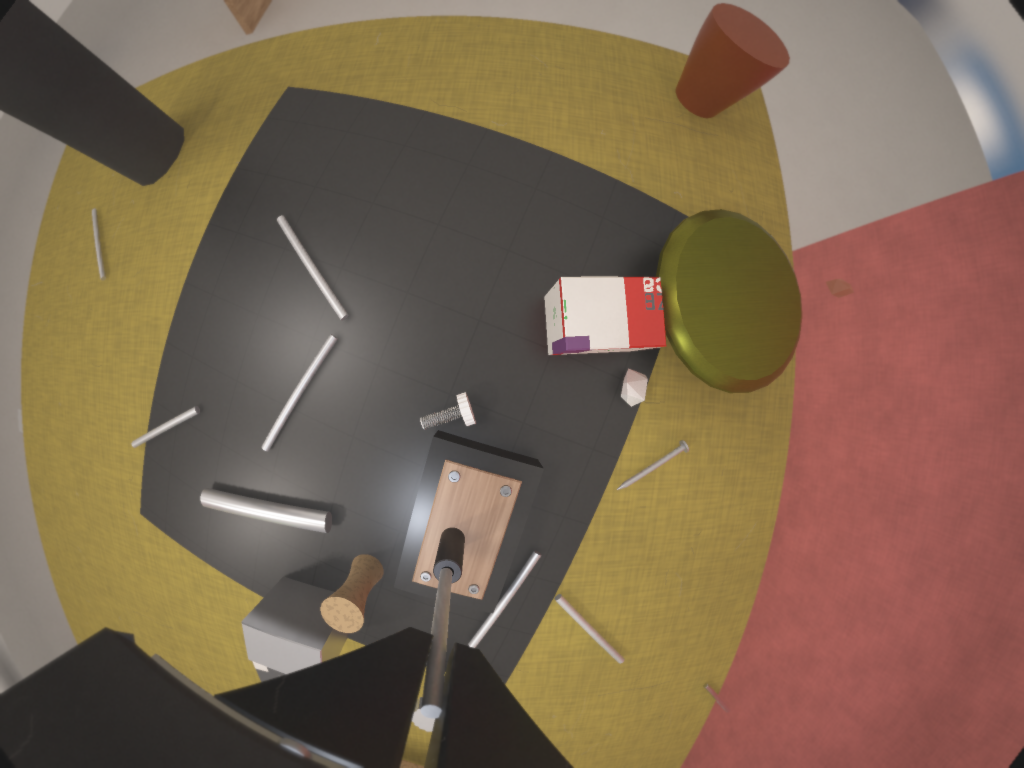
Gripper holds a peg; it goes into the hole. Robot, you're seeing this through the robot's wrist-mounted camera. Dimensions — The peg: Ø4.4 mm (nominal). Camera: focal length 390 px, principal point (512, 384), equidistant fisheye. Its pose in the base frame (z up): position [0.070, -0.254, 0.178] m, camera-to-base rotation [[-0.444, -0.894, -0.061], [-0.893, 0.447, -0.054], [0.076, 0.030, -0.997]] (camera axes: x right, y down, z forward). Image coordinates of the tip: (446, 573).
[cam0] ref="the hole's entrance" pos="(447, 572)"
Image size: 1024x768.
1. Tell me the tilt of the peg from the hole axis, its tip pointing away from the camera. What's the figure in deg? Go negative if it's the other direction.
+3
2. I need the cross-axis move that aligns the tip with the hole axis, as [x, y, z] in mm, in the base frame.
[-0.5, -0.1, 0.0]
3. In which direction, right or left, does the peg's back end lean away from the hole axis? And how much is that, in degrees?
1° right
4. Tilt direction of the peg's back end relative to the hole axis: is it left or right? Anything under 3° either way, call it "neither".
neither
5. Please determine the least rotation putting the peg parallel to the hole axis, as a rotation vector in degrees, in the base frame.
[-3, -2, 0]
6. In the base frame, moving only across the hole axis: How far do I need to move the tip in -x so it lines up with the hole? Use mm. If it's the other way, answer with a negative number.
+0.5
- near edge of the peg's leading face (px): (447, 567)
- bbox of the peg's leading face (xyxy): [440, 567, 452, 578]
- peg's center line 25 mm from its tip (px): (441, 609)
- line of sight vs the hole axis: 30°
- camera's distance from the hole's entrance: 14.6 cm
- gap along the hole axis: 1.5 mm
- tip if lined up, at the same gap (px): (447, 574)
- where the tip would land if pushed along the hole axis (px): (446, 571)
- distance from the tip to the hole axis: 0.5 mm
